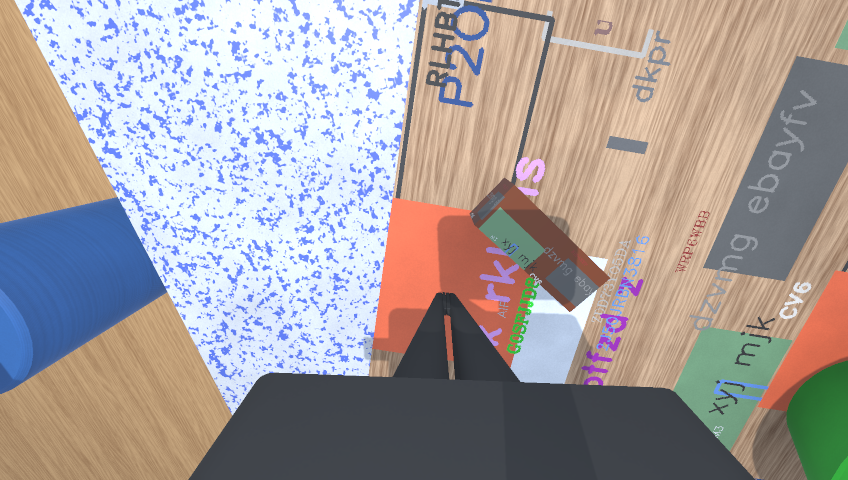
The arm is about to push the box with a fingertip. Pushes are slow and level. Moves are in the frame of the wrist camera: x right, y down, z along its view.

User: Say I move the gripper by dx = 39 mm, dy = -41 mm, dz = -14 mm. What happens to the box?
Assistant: It slides, and turns clockwise by about 40° (seen from above).

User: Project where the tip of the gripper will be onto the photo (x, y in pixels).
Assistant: [529, 215]
